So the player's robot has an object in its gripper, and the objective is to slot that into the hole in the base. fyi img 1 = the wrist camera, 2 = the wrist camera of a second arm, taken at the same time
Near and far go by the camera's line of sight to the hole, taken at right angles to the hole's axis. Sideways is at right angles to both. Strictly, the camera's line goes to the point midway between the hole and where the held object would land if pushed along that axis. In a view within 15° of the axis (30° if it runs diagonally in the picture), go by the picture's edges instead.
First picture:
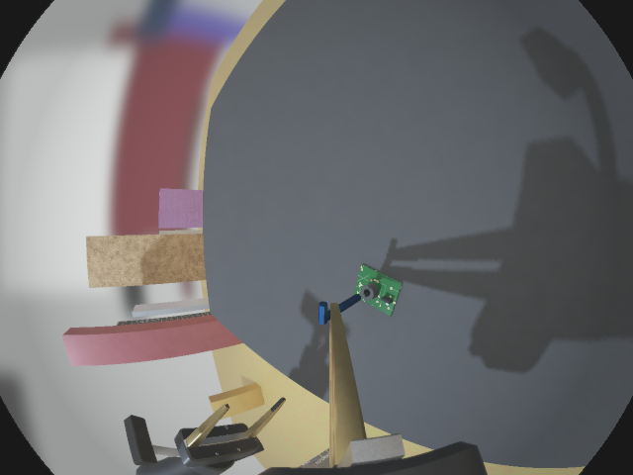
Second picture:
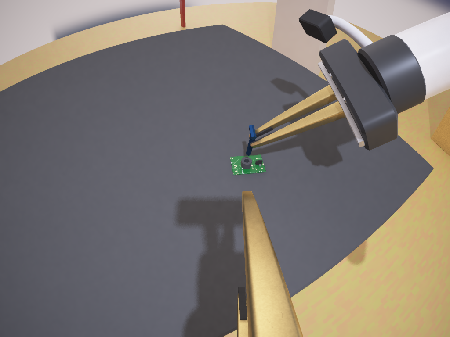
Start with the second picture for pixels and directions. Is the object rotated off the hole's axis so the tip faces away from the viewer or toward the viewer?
Away
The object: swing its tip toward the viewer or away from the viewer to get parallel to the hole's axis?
Toward
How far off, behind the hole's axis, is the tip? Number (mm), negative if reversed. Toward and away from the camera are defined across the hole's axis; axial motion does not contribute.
0.3
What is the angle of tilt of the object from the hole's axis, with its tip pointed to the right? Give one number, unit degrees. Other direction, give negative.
-5
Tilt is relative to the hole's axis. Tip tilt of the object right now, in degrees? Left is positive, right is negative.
+5°
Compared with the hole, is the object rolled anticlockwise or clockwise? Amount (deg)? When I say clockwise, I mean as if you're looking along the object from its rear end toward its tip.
Hard to tell from this view: probably between 12 degrees clockwise and 24 degrees anticlockwise. I'd look again from closer, or from another side.
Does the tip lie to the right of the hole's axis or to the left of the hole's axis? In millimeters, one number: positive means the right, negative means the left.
0.9
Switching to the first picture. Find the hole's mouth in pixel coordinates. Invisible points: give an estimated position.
(366, 293)
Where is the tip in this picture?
(358, 296)
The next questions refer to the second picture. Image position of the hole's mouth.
(246, 160)
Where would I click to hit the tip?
(248, 153)
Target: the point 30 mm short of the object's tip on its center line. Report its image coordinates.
(252, 139)
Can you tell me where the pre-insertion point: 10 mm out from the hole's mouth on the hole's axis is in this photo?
(247, 154)
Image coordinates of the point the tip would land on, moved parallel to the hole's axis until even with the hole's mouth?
(247, 160)
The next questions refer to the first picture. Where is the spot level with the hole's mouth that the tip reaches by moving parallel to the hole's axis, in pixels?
(367, 293)
